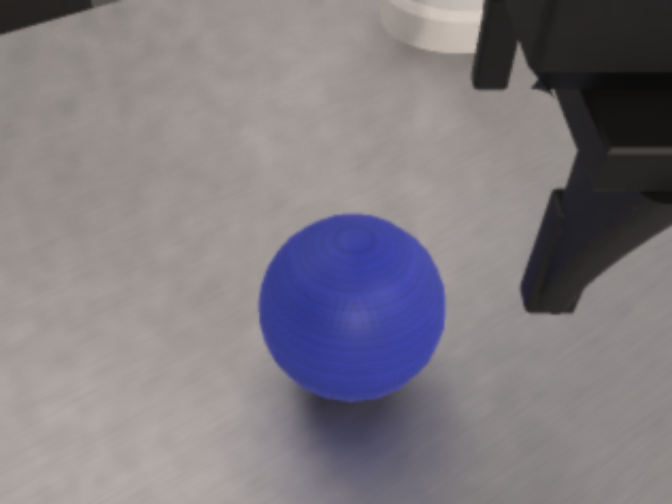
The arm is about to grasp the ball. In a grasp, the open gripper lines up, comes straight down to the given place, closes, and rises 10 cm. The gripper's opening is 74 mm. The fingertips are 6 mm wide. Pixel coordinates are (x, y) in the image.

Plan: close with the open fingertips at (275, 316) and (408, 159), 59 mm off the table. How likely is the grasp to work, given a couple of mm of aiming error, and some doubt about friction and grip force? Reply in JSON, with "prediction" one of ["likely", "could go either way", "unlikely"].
{"prediction": "unlikely"}
